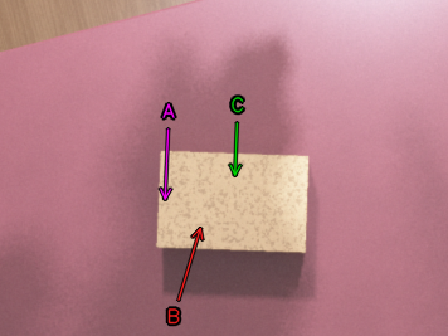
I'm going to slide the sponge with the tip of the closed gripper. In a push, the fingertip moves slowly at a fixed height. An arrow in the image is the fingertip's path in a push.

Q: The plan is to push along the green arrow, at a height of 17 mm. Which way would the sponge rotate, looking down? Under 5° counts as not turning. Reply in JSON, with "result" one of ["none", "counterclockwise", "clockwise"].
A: {"result": "none"}
